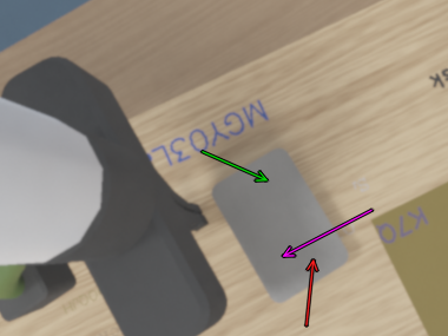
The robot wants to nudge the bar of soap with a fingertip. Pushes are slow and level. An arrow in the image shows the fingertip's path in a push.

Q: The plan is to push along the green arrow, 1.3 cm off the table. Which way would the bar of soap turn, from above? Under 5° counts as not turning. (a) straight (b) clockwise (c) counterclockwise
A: b
